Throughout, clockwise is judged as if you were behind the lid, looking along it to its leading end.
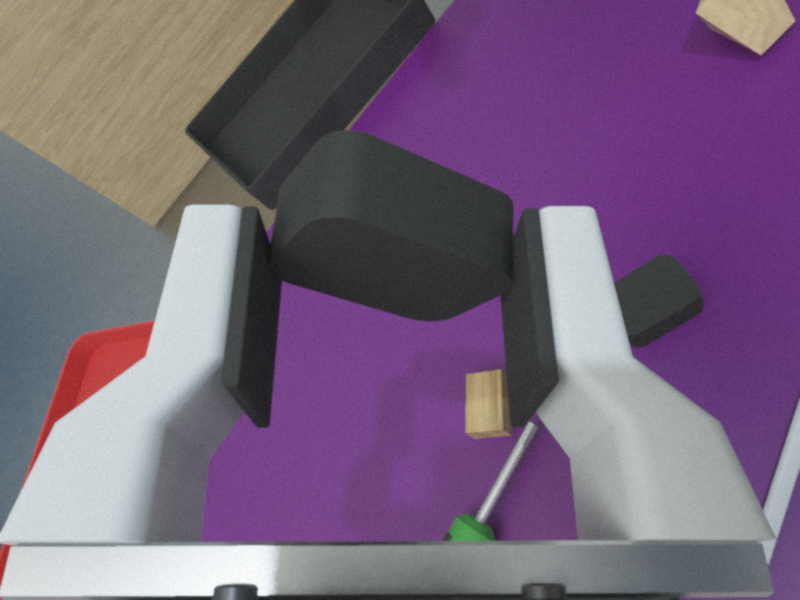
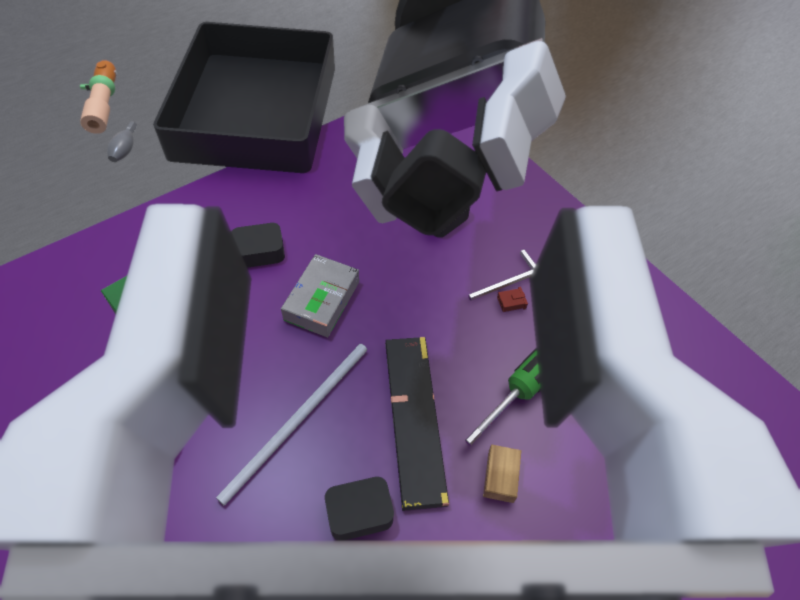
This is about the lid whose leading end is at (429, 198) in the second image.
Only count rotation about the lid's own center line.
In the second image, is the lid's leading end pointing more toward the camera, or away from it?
Toward

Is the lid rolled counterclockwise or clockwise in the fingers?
Clockwise
